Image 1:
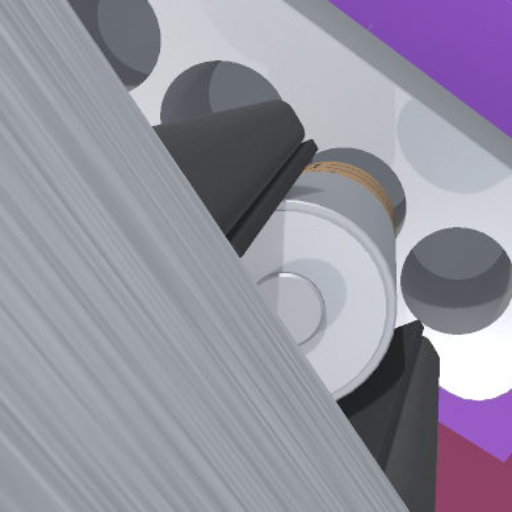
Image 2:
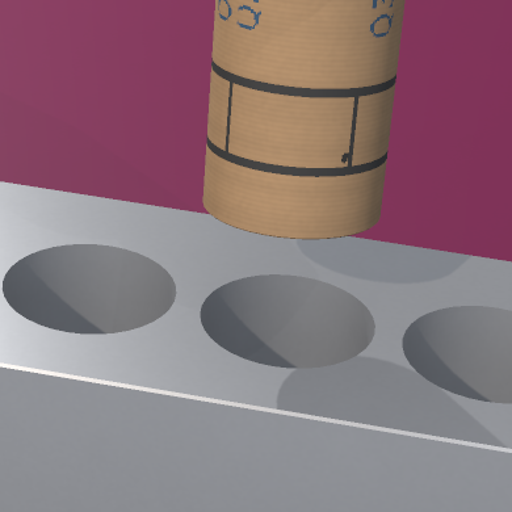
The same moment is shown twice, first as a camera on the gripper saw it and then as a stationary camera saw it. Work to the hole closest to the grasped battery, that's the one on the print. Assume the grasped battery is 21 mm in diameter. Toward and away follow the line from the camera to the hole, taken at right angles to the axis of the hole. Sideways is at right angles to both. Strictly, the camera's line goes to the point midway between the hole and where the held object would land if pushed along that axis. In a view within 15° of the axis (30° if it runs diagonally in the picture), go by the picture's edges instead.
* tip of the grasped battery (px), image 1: [331, 223]
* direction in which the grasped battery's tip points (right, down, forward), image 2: [-0.07, 0.88, 0.48]
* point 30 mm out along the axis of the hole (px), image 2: [312, 92]
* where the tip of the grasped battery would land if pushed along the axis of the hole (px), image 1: [342, 202]
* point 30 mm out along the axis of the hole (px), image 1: [324, 253]
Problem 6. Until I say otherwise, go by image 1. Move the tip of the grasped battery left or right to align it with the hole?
right
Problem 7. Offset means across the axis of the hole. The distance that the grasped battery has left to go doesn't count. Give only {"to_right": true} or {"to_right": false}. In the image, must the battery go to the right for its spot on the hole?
{"to_right": true}
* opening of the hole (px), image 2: [287, 319]
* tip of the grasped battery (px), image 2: [291, 210]
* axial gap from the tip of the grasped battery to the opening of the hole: 1.50 cm
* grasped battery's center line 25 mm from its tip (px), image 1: [320, 244]
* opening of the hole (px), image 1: [346, 205]
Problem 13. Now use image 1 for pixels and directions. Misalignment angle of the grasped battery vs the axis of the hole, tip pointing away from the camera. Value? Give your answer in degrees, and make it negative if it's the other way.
9
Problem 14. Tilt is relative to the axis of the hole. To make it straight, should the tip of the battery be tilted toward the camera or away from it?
The tip should be tilted 9° toward the camera.
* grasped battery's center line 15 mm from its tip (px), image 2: [302, 84]
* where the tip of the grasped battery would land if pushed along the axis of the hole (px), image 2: [280, 318]
